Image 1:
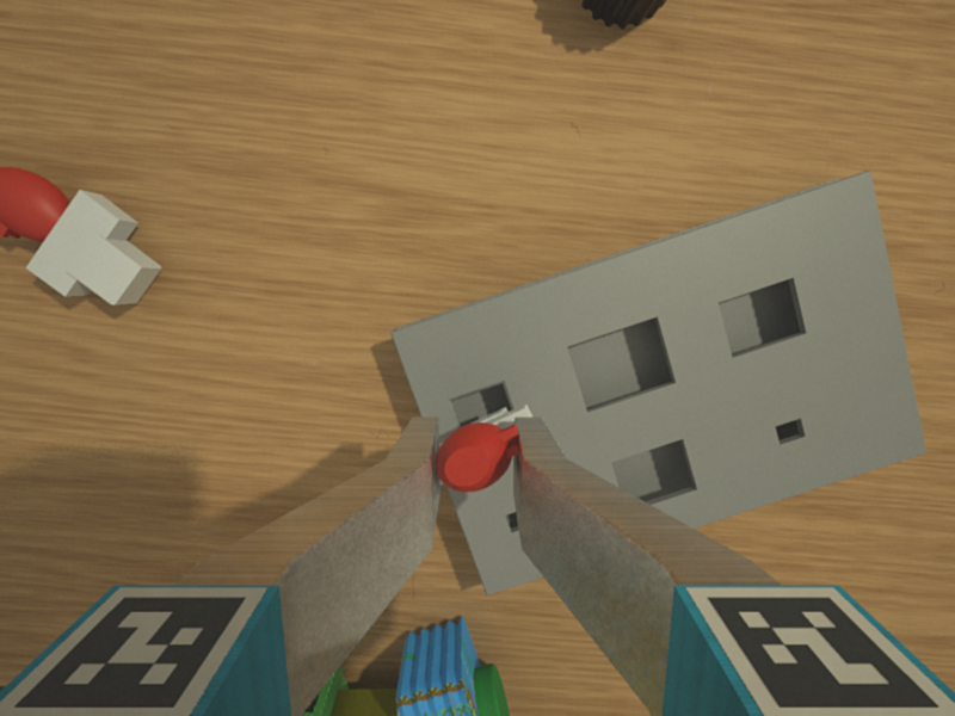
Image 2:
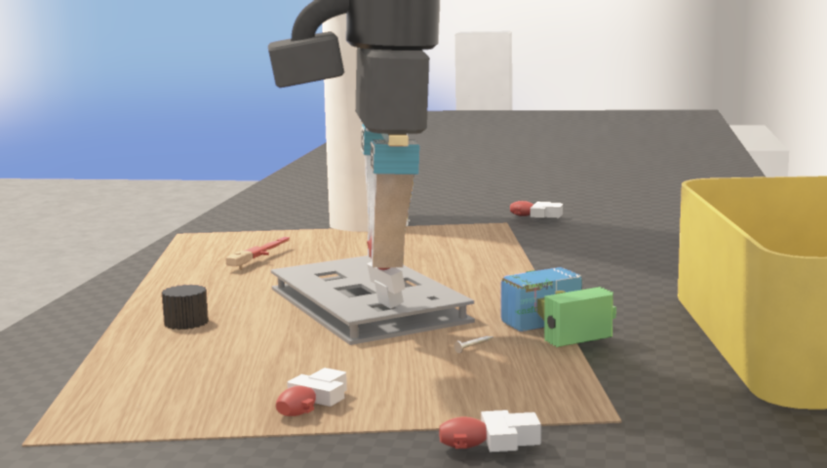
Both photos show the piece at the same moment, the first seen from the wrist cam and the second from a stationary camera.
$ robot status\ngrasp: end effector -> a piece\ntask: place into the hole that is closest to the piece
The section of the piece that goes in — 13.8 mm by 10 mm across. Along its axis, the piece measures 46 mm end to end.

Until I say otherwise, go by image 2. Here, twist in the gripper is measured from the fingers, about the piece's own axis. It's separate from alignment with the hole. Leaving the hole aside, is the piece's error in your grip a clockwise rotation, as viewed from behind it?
No
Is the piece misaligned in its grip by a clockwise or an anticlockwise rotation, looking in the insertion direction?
Anticlockwise
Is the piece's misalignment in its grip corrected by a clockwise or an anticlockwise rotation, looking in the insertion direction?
Clockwise
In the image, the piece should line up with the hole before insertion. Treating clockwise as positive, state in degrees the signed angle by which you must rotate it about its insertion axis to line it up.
+8°
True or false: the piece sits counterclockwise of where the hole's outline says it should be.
True.
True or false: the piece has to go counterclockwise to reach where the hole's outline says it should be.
False.
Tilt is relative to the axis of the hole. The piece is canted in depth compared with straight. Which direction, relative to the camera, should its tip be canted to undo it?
Toward the camera
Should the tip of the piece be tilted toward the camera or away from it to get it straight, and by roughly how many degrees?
Toward the camera, 10°
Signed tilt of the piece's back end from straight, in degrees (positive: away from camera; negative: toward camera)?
-10°
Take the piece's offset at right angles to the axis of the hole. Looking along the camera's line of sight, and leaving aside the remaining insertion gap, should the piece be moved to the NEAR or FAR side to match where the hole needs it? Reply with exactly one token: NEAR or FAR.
NEAR
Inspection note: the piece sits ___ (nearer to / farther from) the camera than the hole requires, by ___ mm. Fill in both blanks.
Farther from, 3.0 mm
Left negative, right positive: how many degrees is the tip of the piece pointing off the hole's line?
8°
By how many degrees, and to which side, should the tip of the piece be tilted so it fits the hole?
8° to the left
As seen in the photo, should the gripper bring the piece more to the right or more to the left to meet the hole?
It should bring it more to the left.
